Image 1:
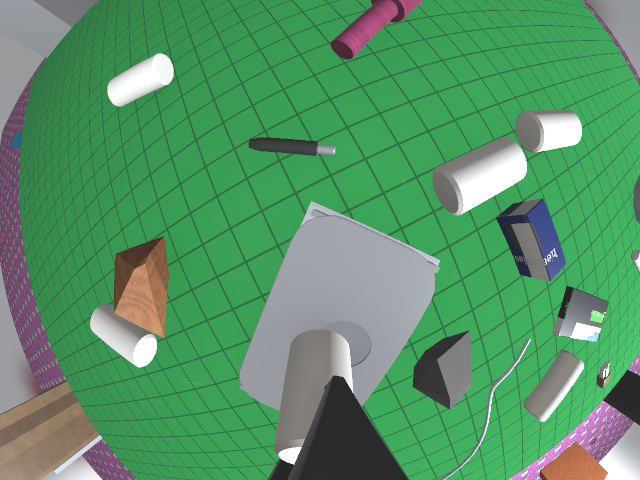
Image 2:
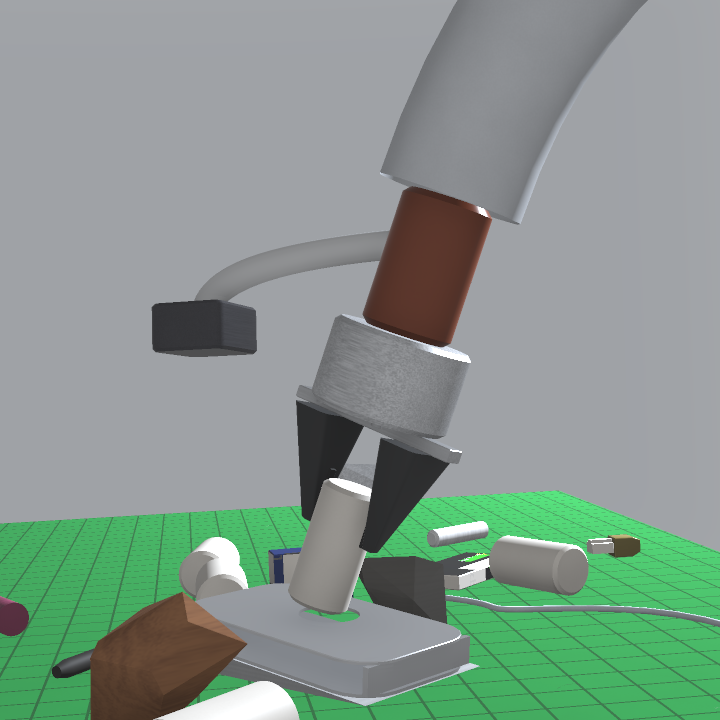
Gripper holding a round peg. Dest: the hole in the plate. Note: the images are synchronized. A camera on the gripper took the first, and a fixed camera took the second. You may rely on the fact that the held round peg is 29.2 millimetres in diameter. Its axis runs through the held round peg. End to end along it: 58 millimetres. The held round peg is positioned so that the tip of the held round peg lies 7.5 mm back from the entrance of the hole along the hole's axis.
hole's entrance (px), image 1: (343, 345)
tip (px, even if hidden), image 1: (319, 347)
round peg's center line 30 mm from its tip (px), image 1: (317, 397)
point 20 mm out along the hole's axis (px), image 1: (341, 367)
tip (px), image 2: (316, 603)
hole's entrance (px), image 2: (329, 613)
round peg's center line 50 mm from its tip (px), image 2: (349, 503)
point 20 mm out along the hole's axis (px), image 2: (330, 572)
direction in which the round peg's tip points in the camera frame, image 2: [-0.31, 0.95, 0.08]
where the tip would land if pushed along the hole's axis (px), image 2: (315, 619)
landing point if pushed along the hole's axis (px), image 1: (321, 340)

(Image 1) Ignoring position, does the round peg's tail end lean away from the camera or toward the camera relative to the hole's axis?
away

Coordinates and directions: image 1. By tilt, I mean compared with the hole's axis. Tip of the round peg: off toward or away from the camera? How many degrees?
Toward, 15°

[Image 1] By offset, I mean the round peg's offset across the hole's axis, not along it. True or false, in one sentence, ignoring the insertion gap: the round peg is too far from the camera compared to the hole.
False, it is not too far from the camera.

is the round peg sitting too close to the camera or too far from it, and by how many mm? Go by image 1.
too close to the camera, 1.0 mm

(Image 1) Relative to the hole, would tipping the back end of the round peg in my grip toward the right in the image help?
No

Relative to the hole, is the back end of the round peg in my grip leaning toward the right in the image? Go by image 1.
Yes

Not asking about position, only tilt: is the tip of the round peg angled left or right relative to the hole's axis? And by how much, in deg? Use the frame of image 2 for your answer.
left, 16°

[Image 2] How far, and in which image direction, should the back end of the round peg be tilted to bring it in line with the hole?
16° to the left
